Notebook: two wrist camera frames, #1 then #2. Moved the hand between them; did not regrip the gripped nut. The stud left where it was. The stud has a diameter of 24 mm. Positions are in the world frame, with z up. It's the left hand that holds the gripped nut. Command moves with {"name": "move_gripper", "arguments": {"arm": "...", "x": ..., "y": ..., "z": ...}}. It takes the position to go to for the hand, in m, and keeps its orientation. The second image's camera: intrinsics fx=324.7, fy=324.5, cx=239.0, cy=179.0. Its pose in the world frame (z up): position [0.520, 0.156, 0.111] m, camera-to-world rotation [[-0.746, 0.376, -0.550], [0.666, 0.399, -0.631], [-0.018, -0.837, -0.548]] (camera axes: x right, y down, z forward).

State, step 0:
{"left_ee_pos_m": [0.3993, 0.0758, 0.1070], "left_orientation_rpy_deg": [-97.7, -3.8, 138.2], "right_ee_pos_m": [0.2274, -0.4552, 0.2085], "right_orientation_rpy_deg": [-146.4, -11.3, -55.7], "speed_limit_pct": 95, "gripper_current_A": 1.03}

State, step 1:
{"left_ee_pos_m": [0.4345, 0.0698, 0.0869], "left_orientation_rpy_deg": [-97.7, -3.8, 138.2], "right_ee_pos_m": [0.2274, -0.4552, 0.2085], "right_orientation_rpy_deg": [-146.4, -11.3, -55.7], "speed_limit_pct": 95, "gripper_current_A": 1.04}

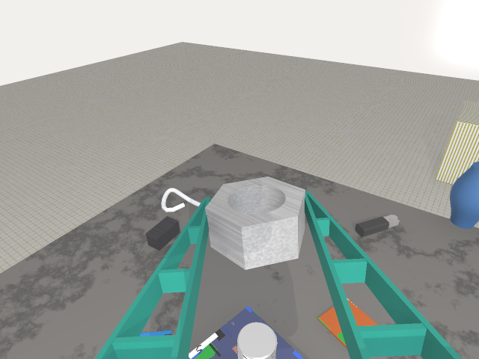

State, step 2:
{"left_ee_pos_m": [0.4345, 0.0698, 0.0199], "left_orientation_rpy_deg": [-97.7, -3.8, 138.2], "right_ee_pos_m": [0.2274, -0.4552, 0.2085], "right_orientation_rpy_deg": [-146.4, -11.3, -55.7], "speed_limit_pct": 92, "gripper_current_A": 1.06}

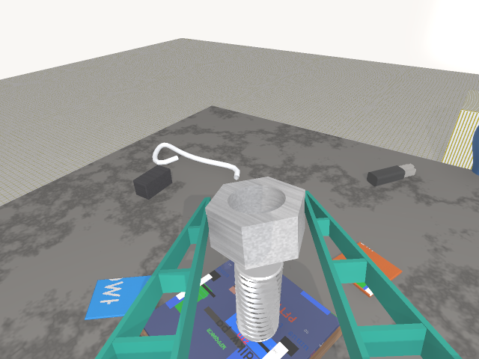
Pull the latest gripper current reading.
1.06 A
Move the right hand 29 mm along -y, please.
{"name": "move_gripper", "arguments": {"arm": "right", "x": 0.2274, "y": -0.4842, "z": 0.2085}}
